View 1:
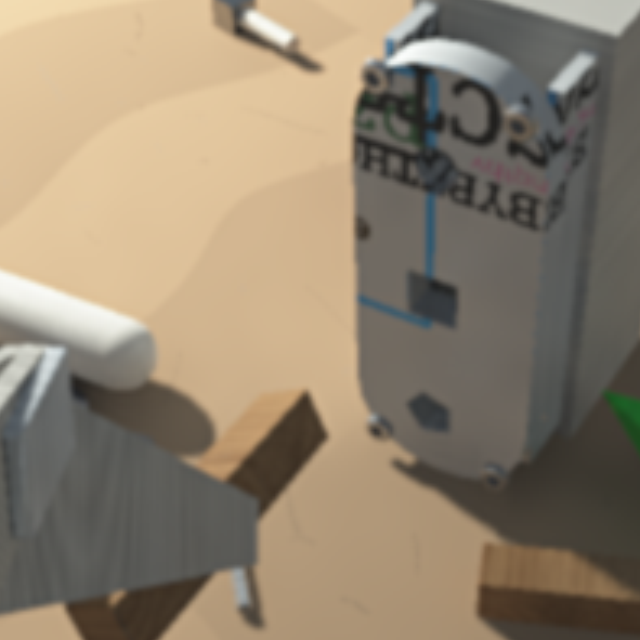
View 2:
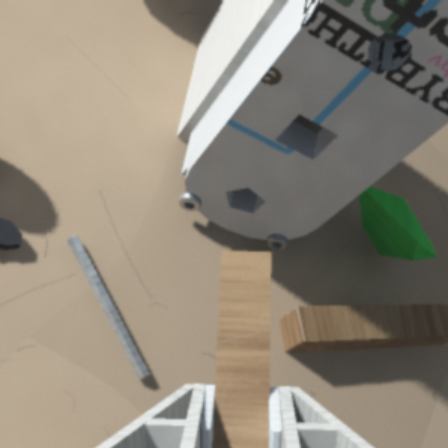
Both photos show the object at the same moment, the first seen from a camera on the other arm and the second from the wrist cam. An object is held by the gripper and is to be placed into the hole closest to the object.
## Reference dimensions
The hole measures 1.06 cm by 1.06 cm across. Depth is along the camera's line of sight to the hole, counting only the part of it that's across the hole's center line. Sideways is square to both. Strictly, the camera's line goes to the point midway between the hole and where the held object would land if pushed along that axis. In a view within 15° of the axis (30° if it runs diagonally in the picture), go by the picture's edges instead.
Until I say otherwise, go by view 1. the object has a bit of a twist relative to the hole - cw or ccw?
ccw
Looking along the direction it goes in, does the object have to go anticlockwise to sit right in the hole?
No
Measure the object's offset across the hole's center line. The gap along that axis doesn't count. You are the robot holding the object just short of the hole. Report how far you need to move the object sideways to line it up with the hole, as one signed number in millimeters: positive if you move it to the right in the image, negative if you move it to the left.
+4.9 mm
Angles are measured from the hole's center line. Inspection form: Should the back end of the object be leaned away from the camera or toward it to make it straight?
The back end should be leaned 9° away from the camera.
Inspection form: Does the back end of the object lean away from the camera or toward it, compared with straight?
The back end leans 9° toward the camera.
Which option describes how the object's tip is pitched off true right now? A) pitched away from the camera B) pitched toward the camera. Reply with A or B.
A
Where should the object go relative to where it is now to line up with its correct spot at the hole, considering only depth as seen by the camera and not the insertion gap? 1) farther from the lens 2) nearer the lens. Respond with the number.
2
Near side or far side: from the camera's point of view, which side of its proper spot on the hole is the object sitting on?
Far side
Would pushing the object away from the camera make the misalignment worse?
Yes
